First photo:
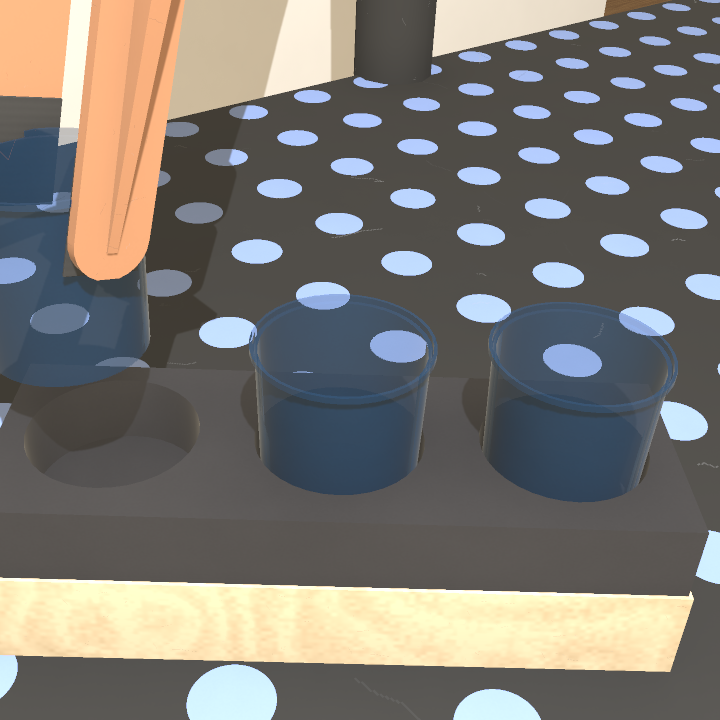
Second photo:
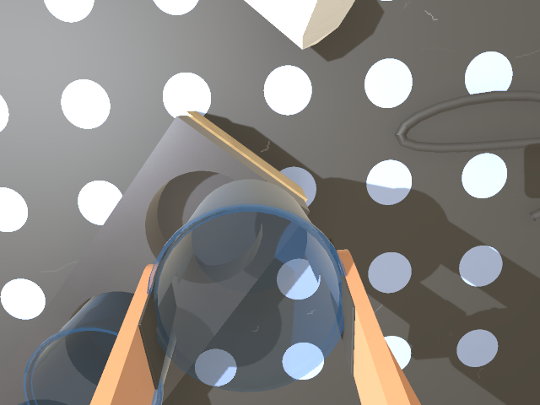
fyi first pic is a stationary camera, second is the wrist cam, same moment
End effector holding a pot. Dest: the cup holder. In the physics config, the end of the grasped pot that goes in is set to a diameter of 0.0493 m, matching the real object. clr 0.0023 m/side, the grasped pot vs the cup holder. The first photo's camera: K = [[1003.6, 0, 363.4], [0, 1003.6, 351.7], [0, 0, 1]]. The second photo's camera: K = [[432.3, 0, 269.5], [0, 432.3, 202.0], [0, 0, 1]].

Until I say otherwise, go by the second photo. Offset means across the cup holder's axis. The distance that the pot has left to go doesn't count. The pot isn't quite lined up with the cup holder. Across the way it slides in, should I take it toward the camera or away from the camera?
away
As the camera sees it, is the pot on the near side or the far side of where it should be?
the near side
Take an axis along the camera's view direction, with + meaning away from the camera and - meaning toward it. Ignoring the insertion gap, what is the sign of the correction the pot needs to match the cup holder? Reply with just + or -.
+
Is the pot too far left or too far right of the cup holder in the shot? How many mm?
Right, 20.2 mm
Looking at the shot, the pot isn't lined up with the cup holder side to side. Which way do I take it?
Left
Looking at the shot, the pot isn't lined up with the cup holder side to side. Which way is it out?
Right
